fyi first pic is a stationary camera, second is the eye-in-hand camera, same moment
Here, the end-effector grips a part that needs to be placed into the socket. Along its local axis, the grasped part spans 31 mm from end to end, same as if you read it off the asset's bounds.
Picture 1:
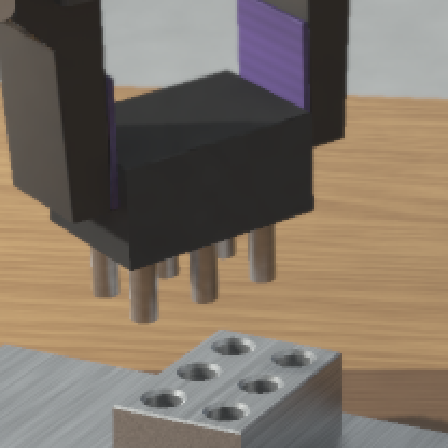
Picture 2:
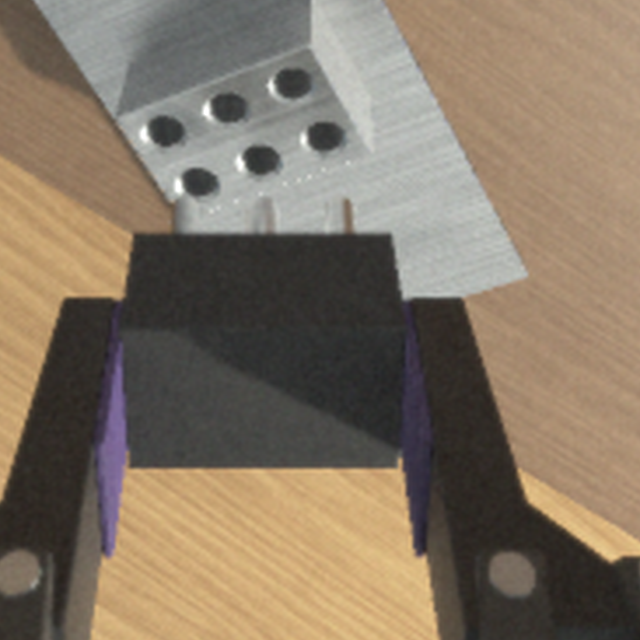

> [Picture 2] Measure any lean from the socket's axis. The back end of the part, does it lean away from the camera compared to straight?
No
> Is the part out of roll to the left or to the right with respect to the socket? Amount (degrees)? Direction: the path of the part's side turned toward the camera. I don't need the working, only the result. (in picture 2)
right, 26.4°
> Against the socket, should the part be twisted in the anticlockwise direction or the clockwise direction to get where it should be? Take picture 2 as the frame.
anticlockwise
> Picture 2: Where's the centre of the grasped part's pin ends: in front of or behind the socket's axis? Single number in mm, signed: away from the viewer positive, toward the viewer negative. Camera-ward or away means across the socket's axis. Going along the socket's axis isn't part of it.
7.2
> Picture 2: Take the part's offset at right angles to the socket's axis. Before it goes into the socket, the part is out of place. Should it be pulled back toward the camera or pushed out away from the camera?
Pulled back
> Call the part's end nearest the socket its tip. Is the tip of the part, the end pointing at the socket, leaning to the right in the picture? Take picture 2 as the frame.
No
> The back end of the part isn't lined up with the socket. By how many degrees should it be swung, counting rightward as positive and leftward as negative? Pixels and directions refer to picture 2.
-2.8°
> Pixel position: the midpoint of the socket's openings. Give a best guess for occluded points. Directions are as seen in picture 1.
(229, 377)
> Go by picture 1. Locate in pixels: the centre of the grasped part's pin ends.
(184, 284)
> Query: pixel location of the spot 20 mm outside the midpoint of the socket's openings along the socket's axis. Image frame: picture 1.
(227, 268)
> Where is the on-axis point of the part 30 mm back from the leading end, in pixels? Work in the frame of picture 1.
(179, 122)
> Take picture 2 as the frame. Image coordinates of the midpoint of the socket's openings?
(243, 137)
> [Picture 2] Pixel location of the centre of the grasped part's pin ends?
(262, 239)
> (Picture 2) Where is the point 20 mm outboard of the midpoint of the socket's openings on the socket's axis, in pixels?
(235, 222)
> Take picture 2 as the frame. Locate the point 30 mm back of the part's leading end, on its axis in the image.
(263, 394)
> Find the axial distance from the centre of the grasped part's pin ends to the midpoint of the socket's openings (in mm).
15.6 mm
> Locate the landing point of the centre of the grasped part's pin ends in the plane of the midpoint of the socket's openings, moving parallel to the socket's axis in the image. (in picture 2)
(266, 172)
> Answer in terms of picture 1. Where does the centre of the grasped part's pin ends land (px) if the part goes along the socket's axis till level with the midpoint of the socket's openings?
(186, 369)
